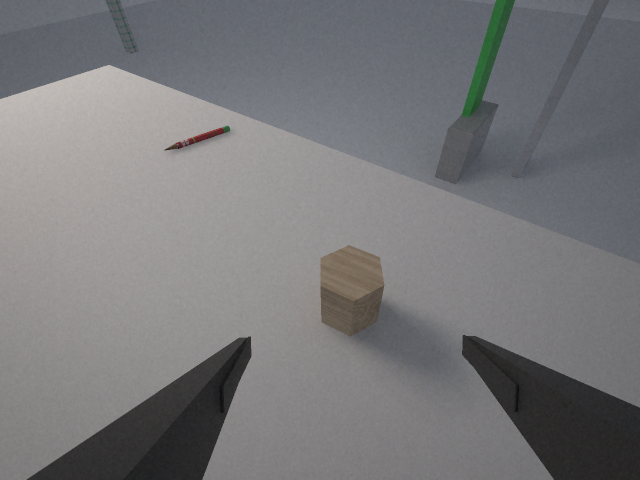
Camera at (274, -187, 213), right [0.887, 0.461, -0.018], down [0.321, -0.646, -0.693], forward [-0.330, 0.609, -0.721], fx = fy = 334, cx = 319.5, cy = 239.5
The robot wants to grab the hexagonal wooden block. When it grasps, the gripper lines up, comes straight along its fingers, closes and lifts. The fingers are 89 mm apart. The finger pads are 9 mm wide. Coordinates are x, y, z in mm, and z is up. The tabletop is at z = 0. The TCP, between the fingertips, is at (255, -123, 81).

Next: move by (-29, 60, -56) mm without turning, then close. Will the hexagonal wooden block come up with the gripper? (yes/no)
yes
